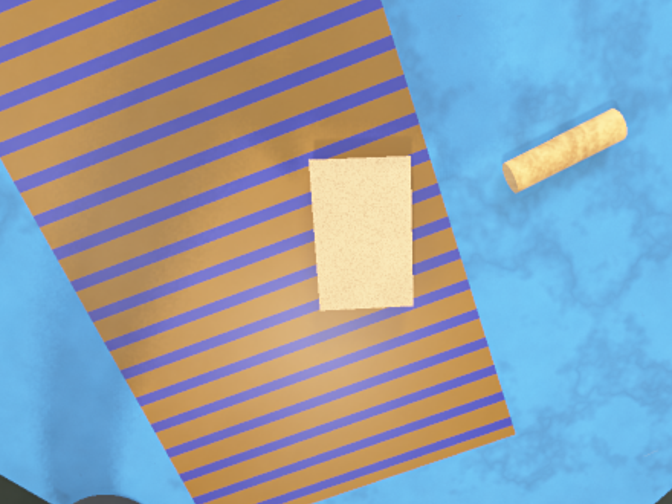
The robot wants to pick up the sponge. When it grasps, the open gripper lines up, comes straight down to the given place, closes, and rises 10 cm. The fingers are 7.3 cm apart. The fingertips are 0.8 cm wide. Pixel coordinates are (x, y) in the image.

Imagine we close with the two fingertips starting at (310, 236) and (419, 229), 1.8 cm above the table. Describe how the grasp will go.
It's held firmly, and lifts cleanly.
